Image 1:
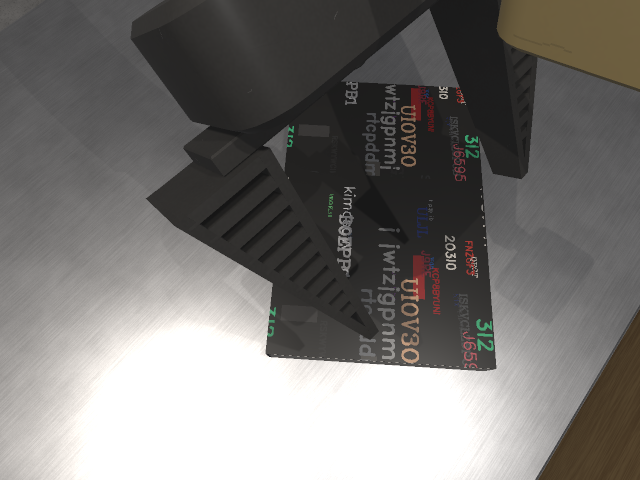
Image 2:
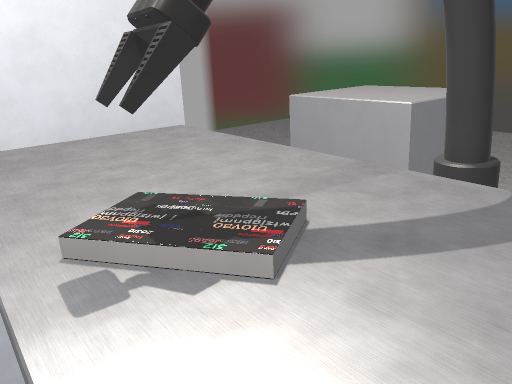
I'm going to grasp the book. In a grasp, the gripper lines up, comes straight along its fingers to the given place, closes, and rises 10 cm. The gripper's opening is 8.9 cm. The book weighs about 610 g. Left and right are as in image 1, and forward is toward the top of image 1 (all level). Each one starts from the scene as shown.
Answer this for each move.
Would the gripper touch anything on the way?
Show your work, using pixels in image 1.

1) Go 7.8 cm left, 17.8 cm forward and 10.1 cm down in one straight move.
Path of the gripper's tip: [441, 245] to [282, 70]
Height above the table: 14.1 cm to 4.1 cm
Nothing is in the way.
Answer: No.

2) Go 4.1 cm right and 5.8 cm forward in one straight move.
Path of the gripper's tip: [441, 245] to [518, 124]
Height above the table: 14.1 cm to 14.1 cm
Nothing is in the way.
Answer: No.

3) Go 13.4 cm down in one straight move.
Path of the gripper's tip: [441, 245] to [389, 308]
Height above the table: 14.1 cm to 0.7 cm
After 11.4 cm, a finger hits the book at [337, 350].
Answer: Yes.

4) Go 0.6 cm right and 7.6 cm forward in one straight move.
Path of the gripper's tip: [441, 245] to [438, 91]
Height above the table: 14.1 cm to 14.1 cm
Nothing is in the way.
Answer: No.
